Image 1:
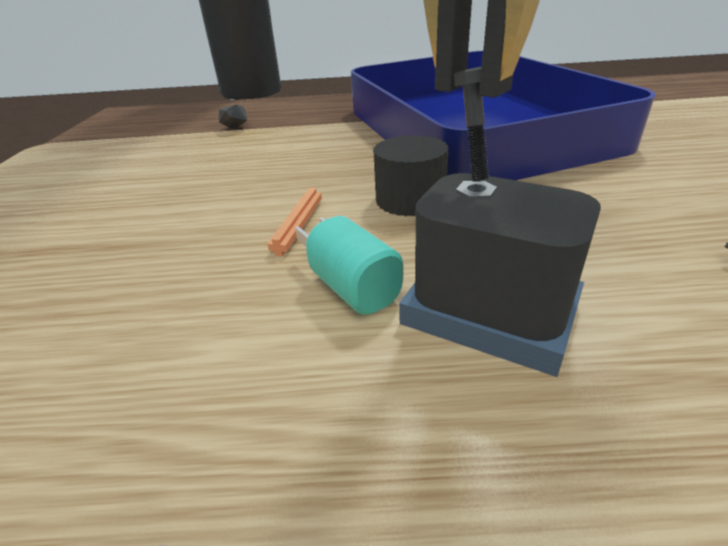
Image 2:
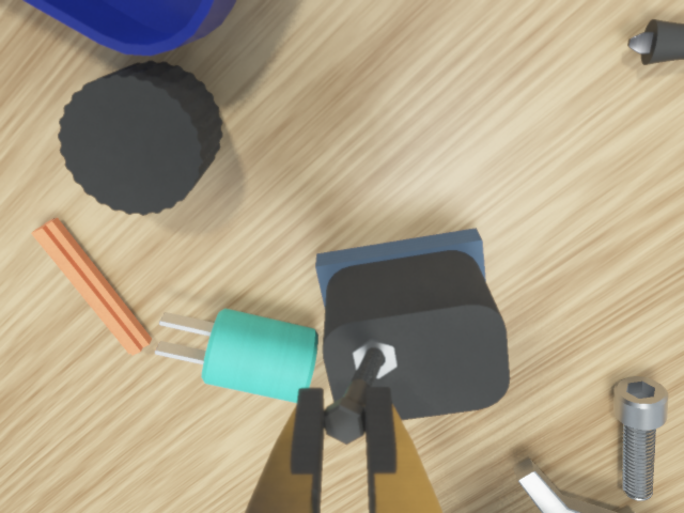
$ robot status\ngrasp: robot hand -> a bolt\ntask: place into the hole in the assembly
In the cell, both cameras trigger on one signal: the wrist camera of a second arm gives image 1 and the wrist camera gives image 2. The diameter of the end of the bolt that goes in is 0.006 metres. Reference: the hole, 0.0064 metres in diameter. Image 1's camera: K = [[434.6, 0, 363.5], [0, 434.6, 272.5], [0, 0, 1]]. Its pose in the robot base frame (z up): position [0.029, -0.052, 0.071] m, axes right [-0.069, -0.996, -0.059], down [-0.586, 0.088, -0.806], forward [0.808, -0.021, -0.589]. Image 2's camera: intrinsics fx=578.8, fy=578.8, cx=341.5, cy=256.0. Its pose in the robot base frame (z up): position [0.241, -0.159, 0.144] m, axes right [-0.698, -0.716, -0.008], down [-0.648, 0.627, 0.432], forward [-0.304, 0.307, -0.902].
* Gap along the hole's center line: 1.8 mm
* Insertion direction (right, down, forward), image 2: [0.01, -0.43, 0.90]

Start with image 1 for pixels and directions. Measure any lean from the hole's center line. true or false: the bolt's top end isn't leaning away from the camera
false

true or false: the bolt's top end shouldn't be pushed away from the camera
true
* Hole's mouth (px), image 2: (375, 359)

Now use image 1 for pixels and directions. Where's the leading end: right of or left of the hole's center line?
Right

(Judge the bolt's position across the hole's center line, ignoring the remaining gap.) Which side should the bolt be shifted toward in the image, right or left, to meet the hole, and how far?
Left, 1.0 mm

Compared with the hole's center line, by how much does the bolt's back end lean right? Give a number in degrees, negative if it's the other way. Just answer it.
-11

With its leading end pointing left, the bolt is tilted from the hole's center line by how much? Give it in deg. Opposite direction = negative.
-11
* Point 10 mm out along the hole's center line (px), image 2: (376, 381)
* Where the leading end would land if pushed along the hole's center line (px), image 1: (479, 185)
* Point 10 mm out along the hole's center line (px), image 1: (479, 159)
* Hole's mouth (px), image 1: (476, 188)
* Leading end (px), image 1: (480, 180)

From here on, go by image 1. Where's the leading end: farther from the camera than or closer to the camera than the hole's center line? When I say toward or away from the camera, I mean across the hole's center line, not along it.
Farther
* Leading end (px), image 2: (375, 355)
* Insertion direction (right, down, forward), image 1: [0.06, 0.81, 0.59]
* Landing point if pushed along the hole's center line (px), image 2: (374, 352)
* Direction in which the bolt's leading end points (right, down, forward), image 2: [0.27, -0.31, 0.91]
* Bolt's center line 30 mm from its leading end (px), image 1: (472, 86)
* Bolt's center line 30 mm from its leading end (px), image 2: (347, 414)

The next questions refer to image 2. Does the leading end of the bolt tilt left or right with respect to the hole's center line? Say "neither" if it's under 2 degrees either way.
Right

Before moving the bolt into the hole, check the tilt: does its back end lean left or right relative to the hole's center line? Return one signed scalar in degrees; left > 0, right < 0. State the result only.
14

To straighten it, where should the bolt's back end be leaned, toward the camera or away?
It should be leaned away from the camera.

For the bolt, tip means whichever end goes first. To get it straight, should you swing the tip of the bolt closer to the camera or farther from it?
closer

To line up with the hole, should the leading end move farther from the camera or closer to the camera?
Farther
